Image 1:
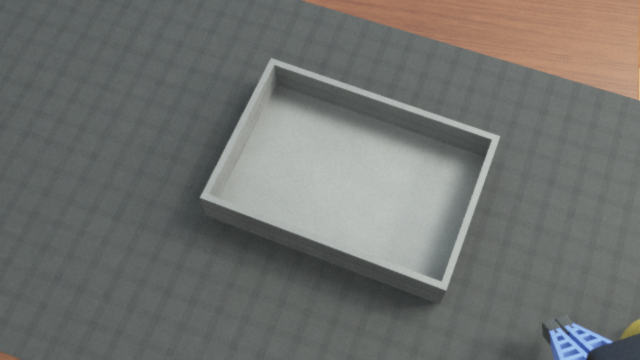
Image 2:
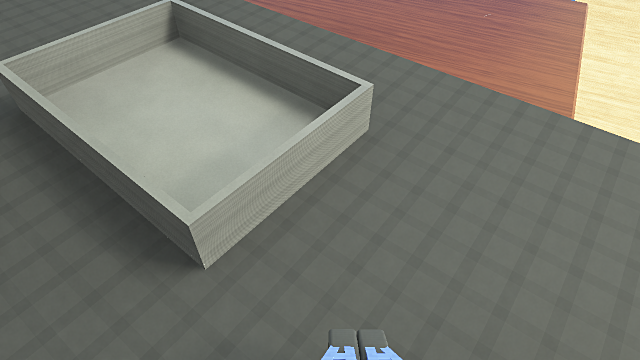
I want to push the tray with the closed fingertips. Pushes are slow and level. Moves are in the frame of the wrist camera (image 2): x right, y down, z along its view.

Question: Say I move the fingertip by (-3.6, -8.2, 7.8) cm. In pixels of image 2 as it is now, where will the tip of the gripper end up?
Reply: (264, 103)

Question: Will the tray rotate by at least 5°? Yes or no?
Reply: Yes

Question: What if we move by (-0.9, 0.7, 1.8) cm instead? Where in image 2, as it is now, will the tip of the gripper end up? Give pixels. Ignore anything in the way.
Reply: (322, 344)

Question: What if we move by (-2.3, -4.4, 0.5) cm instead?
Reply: (276, 188)

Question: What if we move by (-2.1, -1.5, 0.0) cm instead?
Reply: (280, 294)
